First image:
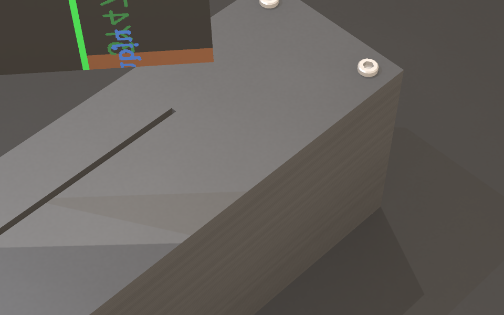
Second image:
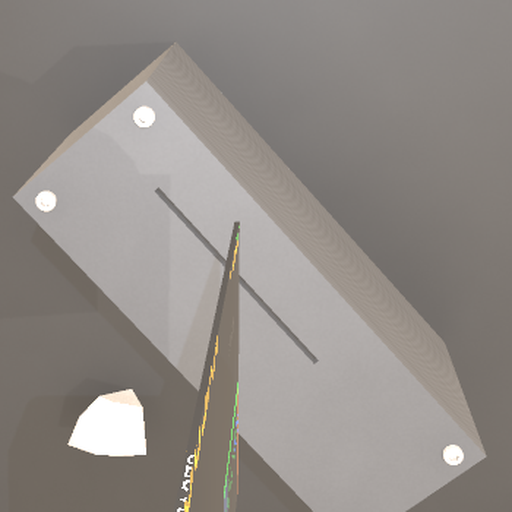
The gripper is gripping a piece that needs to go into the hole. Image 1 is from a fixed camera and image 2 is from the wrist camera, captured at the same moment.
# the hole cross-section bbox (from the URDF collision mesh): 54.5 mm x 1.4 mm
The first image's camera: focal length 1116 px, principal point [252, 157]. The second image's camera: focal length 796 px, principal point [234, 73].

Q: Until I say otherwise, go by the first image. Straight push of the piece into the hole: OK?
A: Not yet. Tilt the piece's tail end 2° to the right, pivoting on its tip. Roll it 41° anticlockwise, as seen from its tail end. Shift the piece 1.7 mm to the left and 1.1 mm toward the viewer. Then guide it straight in.
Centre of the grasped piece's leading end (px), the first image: [61, 70]
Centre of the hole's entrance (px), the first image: [71, 181]
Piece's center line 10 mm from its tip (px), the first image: [51, 30]
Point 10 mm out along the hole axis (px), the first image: [65, 148]
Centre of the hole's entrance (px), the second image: [237, 277]
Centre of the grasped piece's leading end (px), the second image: [236, 358]
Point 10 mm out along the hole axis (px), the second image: [235, 299]
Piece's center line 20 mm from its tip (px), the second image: [227, 422]
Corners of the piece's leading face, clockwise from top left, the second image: [234, 228], [239, 228], [238, 480], [233, 480]
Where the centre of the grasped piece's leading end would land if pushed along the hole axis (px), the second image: [243, 283]
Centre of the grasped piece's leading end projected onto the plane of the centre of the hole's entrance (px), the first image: [79, 175]
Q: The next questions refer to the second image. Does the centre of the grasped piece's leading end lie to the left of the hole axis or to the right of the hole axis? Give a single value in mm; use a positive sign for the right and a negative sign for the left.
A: 1.5
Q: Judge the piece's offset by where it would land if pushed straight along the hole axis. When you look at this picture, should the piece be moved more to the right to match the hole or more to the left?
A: left
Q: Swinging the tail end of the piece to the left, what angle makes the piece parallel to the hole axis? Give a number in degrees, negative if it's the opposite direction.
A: -1
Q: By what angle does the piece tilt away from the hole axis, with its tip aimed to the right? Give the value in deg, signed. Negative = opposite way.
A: 1
